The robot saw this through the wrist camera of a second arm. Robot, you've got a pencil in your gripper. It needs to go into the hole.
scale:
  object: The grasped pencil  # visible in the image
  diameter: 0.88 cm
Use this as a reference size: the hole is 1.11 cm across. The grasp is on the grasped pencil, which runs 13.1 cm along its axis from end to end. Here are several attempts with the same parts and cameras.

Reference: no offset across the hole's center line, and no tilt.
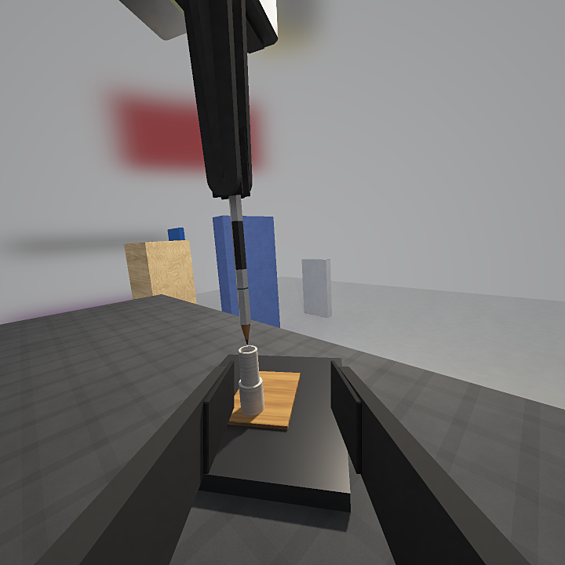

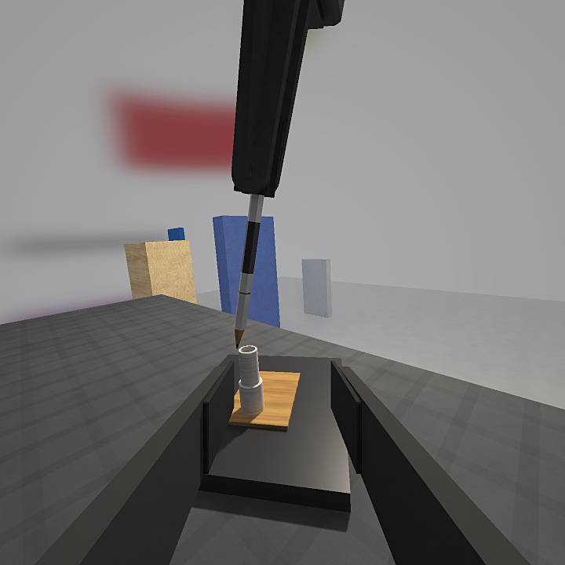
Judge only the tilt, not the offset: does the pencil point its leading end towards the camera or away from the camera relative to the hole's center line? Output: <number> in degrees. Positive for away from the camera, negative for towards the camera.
7
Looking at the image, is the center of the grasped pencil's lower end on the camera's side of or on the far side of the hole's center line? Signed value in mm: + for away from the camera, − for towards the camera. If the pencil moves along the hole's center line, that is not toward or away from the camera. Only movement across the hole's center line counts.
-6.5
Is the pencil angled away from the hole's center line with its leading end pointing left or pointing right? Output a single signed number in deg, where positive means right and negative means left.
-12
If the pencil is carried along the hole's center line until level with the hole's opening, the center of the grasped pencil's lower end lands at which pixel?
(237, 354)

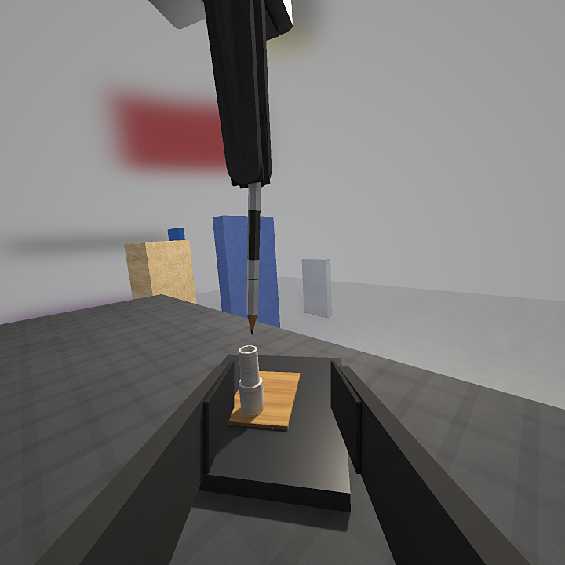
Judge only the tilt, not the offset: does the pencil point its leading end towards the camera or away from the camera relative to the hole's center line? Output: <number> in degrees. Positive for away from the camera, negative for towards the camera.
4
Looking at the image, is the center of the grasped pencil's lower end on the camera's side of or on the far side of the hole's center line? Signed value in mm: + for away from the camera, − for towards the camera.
1.5
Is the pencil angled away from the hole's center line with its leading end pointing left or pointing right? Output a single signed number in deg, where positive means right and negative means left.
-5
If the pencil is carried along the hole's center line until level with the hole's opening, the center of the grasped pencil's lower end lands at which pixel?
(253, 347)

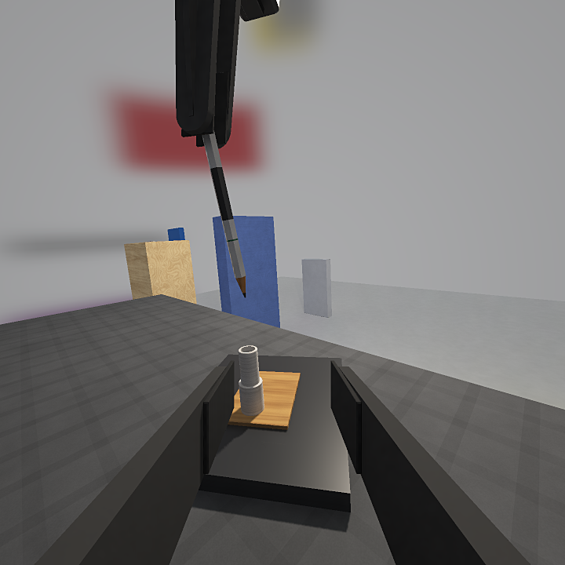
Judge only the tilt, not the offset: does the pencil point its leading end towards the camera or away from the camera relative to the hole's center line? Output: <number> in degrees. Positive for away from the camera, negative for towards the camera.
4
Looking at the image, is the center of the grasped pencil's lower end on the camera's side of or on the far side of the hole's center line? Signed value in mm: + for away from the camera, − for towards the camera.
3.5
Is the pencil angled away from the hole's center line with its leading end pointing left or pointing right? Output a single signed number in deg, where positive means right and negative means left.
8
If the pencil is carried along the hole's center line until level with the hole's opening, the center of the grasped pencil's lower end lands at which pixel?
(249, 347)

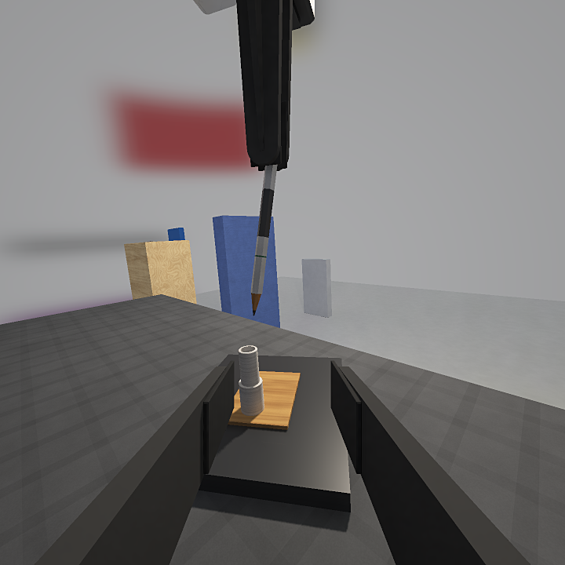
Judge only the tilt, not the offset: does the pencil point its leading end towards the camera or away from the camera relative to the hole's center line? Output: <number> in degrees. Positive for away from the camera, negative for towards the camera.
-5
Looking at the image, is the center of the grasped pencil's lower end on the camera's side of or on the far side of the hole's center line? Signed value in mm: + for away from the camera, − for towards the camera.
-3.4
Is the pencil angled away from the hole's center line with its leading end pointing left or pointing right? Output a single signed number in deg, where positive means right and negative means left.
-11
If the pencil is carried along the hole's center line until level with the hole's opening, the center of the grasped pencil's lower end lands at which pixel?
(256, 350)

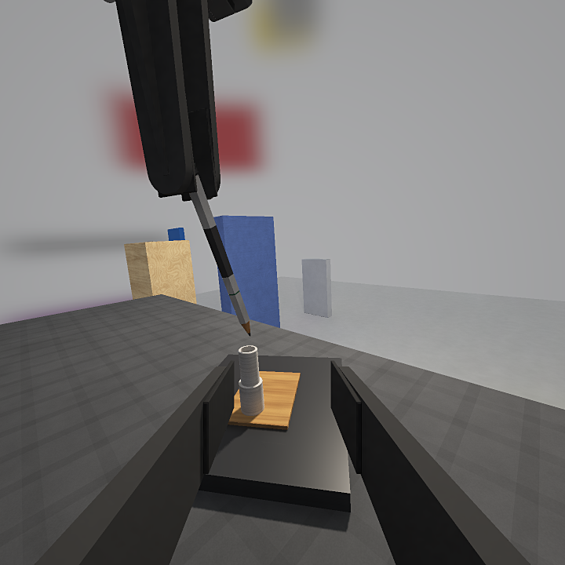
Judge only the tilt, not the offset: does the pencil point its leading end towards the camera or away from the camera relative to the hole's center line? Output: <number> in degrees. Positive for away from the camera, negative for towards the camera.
23
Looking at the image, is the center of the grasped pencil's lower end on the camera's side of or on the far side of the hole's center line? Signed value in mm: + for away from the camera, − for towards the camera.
4.1
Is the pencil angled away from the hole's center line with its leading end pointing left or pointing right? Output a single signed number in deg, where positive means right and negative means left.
12
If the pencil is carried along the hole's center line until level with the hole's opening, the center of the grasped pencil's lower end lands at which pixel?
(251, 346)

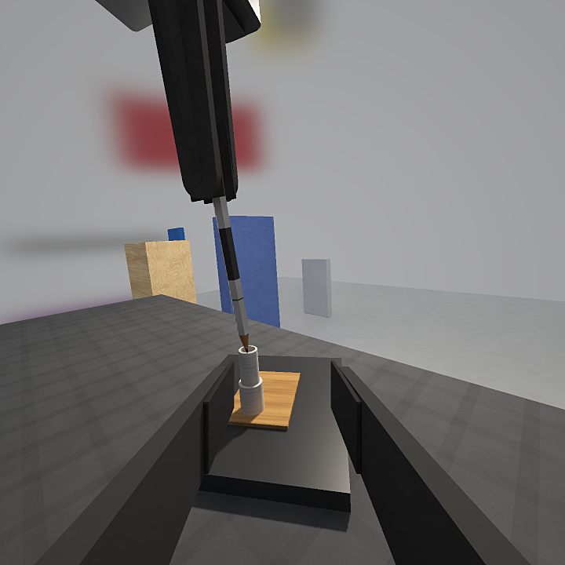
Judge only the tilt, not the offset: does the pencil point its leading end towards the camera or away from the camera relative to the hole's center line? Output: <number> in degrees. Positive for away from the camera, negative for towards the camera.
8
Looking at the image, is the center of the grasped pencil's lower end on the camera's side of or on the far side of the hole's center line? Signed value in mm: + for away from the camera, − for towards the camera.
-6.7
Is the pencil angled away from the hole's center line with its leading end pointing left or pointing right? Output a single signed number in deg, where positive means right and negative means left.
5
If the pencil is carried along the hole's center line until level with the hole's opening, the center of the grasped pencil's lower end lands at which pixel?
(247, 353)

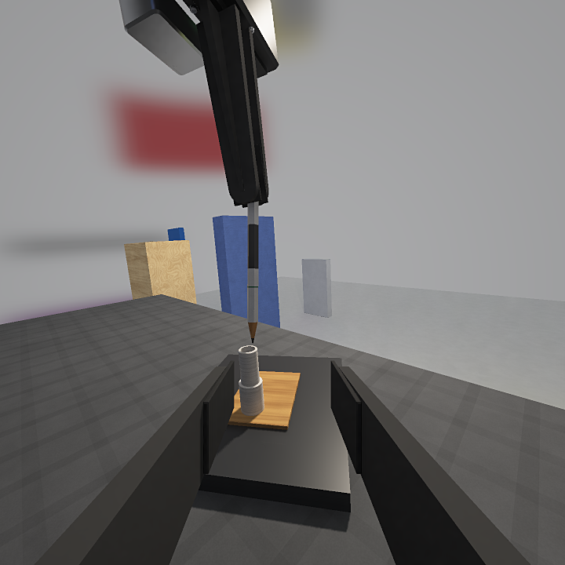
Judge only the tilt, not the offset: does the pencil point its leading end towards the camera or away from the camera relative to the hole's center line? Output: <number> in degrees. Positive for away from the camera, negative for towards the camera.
-9
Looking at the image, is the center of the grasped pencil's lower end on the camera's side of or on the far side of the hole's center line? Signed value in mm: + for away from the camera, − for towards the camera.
2.9
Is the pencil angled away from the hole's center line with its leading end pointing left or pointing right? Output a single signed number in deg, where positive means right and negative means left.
-5
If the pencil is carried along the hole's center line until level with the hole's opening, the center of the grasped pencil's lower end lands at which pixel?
(253, 347)
